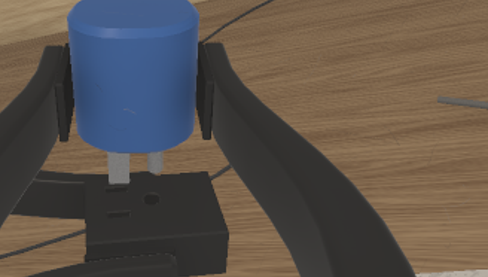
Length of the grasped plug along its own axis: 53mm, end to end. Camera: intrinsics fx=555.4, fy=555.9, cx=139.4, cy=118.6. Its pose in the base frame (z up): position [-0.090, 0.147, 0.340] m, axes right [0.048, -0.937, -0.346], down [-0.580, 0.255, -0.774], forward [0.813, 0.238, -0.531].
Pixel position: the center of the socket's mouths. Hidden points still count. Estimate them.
(133, 199)
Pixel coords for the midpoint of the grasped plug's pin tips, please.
(136, 170)
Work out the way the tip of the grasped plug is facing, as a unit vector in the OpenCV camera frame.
[0.01, 0.85, 0.53]
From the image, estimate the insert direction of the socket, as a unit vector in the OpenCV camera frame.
[0.02, 0.86, 0.51]
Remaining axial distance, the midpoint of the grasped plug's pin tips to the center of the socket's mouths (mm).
11 mm
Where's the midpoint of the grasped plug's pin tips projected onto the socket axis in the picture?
(132, 172)
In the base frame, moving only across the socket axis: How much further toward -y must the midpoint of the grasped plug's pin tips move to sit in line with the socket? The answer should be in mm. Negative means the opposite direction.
-1
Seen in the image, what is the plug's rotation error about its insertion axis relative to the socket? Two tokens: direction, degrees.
clockwise 6
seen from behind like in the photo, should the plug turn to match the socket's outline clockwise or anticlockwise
anticlockwise
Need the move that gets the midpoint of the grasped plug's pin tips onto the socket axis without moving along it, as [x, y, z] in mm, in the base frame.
[-1.5, 0.9, 0.5]
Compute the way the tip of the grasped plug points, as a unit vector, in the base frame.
[-0.06, 0.33, -0.94]
